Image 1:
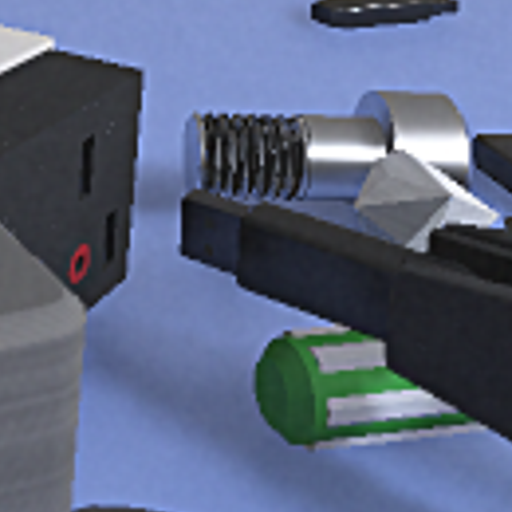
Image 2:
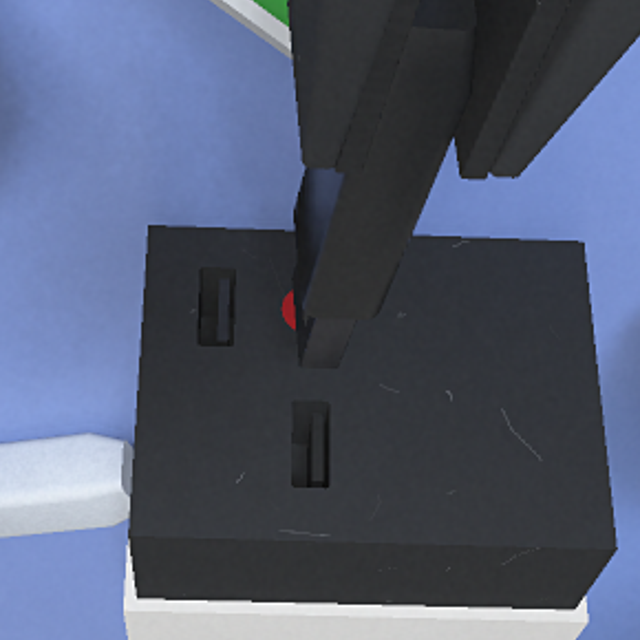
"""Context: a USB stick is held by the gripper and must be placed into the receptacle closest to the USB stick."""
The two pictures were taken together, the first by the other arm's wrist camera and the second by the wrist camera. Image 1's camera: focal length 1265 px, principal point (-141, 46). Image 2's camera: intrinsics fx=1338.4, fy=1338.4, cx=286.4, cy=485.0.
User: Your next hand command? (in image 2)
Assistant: Tilt the USB stick's rear end 6° left, pivoting on its tip. Twist it 5° clockwise, as seen from its rear end. Shift the USB stick 0.0015 m right and 0.0048 m closer to the camera. Then slide it straight in.
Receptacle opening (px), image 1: (86, 168)
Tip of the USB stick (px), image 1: (186, 221)
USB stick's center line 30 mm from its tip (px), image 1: (351, 279)
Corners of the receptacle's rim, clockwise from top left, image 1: (82, 141), (94, 134), (90, 194), (78, 202)
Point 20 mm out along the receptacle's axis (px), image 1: (187, 197)
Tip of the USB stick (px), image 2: (314, 323)
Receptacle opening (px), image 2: (310, 443)
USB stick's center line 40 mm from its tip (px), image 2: (398, 78)
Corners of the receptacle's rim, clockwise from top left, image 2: (292, 400), (329, 401), (330, 488), (291, 487)
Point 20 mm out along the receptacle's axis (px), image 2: (323, 360)
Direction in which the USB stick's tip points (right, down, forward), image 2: [-0.16, 0.42, 0.89]
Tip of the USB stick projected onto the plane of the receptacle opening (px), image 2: (303, 408)
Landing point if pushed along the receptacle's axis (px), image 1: (86, 191)

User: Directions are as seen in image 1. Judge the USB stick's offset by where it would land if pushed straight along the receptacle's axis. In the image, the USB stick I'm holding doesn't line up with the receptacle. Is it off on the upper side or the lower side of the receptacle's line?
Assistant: lower

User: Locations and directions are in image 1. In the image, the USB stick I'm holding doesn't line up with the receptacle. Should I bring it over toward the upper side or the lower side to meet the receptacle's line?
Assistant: upper
